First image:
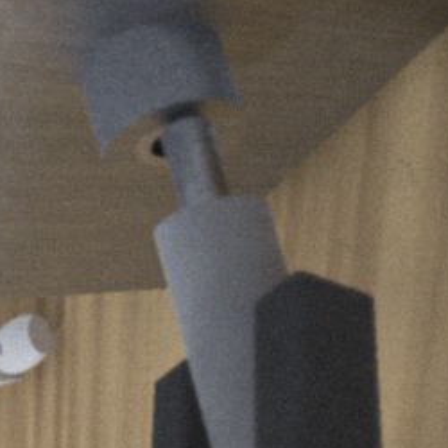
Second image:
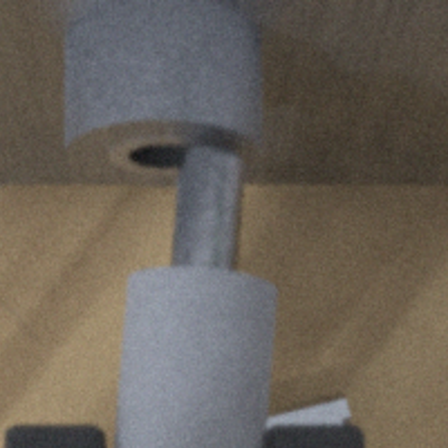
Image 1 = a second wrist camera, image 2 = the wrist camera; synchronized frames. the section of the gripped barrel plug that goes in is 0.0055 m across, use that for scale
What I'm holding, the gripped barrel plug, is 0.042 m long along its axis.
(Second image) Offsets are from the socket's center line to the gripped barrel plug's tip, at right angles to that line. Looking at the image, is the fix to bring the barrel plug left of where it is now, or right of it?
The fix is to bring it left.
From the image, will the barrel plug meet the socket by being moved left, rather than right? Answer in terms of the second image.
Yes
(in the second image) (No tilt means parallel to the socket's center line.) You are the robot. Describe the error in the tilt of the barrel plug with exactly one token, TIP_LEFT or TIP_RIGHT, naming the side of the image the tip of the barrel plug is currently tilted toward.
TIP_RIGHT
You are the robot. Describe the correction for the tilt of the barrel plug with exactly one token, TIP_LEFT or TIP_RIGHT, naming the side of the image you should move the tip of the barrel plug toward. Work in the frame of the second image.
TIP_LEFT
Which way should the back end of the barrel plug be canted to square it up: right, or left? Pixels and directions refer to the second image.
It should be canted right.
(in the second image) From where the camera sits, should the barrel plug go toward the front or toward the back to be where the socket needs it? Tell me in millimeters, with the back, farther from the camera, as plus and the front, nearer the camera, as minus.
+2 mm
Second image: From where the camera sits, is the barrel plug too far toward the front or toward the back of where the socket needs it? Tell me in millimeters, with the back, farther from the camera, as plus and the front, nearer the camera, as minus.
-2 mm
